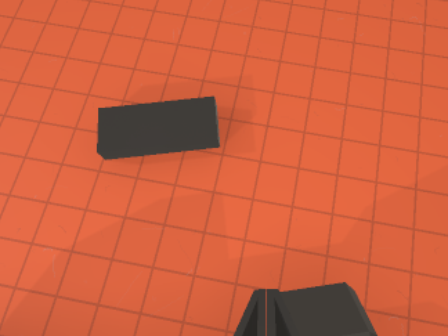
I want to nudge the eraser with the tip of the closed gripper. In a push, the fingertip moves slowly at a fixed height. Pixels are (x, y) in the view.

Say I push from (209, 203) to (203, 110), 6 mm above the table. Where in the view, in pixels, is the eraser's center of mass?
(160, 128)

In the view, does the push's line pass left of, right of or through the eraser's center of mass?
Right of it

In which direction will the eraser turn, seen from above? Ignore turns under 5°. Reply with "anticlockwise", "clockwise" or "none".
anticlockwise
